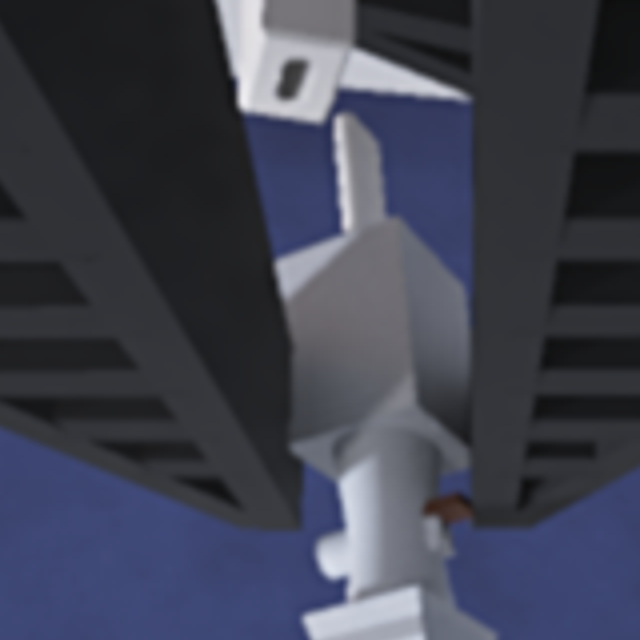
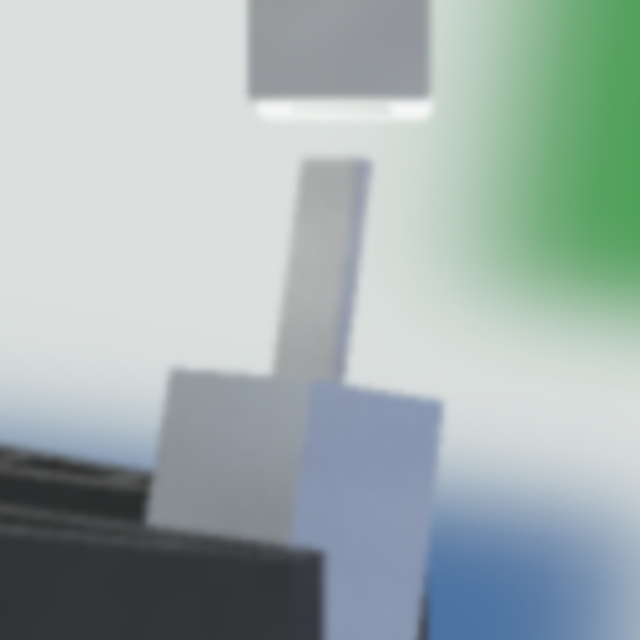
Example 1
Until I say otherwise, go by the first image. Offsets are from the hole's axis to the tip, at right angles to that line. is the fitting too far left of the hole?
no
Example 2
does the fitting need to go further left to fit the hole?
yes
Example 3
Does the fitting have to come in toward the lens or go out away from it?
in
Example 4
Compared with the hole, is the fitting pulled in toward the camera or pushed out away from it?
Pushed out
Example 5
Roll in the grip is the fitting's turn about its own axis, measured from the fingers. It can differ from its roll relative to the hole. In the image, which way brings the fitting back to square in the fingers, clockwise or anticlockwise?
clockwise
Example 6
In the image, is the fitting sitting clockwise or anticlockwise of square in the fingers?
anticlockwise
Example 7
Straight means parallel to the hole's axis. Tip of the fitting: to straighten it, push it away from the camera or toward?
Toward
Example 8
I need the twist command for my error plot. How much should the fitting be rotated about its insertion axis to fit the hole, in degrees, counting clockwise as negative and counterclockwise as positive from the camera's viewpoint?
-41°
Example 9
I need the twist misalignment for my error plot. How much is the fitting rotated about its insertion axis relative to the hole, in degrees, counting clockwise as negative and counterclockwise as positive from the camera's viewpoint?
41°
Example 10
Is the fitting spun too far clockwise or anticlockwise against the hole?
anticlockwise
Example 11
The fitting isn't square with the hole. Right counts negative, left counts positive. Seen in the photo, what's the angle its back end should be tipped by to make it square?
5°
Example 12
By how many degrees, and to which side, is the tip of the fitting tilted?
5° to the left
